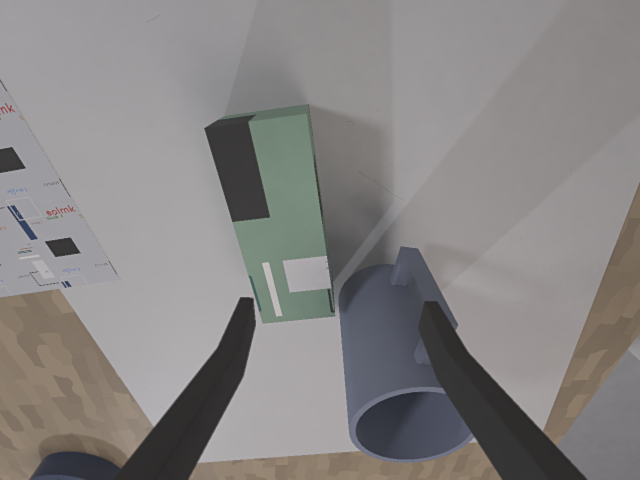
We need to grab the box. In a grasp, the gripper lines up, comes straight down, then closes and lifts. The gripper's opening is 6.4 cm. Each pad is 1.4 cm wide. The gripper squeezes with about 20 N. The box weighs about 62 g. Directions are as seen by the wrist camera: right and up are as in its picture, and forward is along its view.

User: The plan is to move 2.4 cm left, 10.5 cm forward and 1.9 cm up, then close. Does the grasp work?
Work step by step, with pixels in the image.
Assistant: Open fingertips: (251, 251) and (340, 253)
Their height above the table: 0.6 cm
Way in: clear.
The fingers overlap it by 3.2 cm from their tips.
Width at the pads: 5.3 cm
Once gripped, the pads press on it about 10° from head-on.
Weight: about 62 g
Center of mass: (283, 223), 3.0 cm horizontally from the middle of where it's gripped
The pads can hold that.
Answer: Yes.

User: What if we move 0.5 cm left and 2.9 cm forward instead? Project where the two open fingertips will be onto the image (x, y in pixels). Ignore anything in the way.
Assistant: (257, 297) and (391, 300)

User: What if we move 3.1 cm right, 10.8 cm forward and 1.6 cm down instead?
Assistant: (327, 299) and (415, 301)

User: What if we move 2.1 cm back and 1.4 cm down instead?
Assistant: (241, 370) and (442, 373)

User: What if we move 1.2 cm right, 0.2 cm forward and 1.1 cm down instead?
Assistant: (286, 337) and (449, 341)
